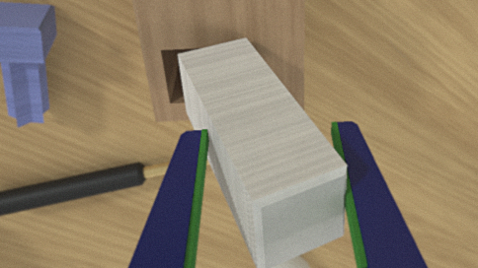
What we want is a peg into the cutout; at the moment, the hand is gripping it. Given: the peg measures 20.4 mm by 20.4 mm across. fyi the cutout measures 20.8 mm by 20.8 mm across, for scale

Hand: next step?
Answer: Tilt the peg's rear end 20° to the left and 7° further from the camera, pivoting on its leading end. Shift the peg 4.6 mm to the left and 5.7 mm further from the camera. Then guide it straight in.
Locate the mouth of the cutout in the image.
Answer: [199, 76]
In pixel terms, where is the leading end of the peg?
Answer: [214, 72]
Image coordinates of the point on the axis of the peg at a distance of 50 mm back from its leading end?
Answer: [282, 186]
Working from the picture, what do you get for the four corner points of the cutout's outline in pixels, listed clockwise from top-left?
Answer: [160, 50], [230, 46], [234, 100], [169, 103]
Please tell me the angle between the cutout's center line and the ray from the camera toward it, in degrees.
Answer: 37°
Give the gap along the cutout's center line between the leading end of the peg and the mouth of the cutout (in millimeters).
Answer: 5.2 mm
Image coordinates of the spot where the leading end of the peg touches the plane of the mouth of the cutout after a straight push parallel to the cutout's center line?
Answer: [216, 63]
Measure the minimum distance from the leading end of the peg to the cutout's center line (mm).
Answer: 7.3 mm
